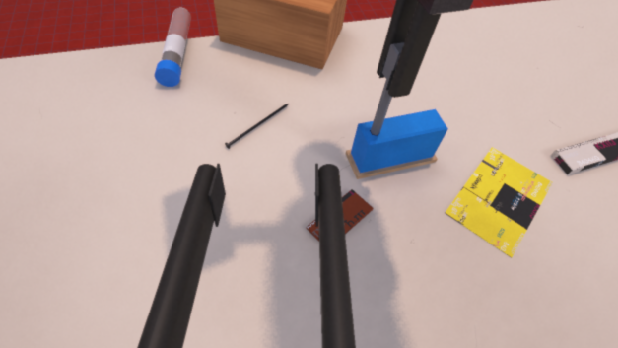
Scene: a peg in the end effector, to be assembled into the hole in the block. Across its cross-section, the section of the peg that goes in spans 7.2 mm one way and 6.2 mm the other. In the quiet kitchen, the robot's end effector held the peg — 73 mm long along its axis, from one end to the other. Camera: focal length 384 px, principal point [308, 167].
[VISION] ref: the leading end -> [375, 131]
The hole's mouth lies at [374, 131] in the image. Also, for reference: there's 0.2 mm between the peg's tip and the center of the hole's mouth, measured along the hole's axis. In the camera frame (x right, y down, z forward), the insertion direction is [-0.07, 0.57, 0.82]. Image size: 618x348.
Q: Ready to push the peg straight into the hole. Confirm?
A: Yes. It's lined up and straight, so slide it straight in.
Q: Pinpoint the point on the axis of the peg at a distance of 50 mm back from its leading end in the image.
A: [392, 79]
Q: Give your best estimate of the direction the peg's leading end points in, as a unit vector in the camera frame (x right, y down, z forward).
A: [-0.07, 0.57, 0.82]
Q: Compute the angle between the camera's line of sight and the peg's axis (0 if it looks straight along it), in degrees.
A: 43°
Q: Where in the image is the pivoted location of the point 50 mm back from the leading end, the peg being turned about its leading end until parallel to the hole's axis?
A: [391, 79]
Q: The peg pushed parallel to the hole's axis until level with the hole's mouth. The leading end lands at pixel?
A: [375, 131]
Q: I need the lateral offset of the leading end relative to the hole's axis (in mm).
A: 0.1 mm
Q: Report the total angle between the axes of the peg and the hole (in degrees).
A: 0°
